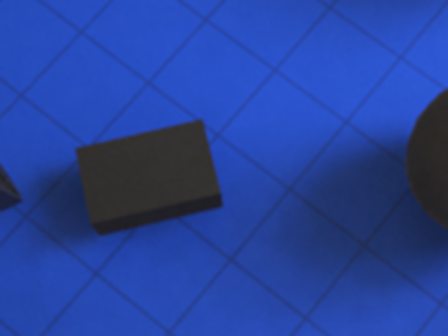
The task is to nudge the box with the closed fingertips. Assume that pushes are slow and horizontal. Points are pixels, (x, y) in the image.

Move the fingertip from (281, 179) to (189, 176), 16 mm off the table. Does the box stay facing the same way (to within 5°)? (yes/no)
yes
